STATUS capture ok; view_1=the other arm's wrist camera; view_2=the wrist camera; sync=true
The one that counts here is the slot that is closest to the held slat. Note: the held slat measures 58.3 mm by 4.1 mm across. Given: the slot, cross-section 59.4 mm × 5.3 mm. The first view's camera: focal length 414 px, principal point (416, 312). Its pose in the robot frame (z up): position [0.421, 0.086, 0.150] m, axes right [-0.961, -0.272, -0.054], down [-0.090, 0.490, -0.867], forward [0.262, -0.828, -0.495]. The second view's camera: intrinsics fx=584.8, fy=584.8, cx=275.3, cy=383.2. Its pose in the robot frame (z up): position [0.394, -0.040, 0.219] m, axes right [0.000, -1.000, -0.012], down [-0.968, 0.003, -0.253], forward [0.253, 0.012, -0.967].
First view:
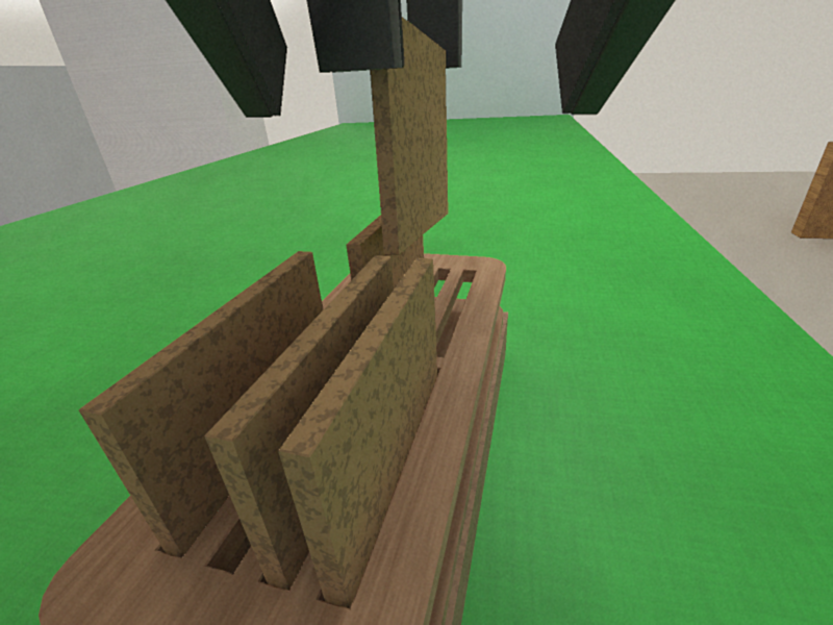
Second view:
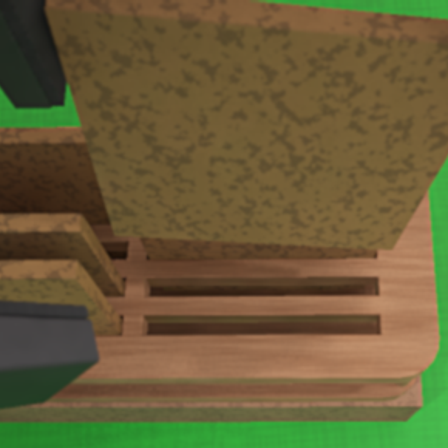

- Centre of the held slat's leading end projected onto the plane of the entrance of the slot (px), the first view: (425, 302)
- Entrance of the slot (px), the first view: (426, 302)
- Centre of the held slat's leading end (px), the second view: (256, 235)
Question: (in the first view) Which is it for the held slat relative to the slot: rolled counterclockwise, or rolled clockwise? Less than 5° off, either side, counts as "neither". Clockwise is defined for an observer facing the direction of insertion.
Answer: neither
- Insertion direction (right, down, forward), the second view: [0.01, 0.25, 0.97]
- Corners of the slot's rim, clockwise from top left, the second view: (145, 277), (378, 276), (379, 295), (143, 296)
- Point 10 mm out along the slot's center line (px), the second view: (259, 268)
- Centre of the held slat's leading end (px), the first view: (422, 230)
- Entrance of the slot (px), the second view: (261, 286)
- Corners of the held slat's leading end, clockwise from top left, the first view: (384, 254), (437, 214), (448, 214), (399, 255)
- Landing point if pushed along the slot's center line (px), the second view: (261, 285)
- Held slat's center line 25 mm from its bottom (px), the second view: (267, 158)
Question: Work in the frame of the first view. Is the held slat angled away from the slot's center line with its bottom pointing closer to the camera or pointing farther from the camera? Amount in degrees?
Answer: 7° closer
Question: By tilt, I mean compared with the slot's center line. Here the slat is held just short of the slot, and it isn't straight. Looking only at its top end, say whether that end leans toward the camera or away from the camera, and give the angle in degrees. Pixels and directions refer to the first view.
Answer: Away from the camera, 7°
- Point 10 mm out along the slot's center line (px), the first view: (424, 276)
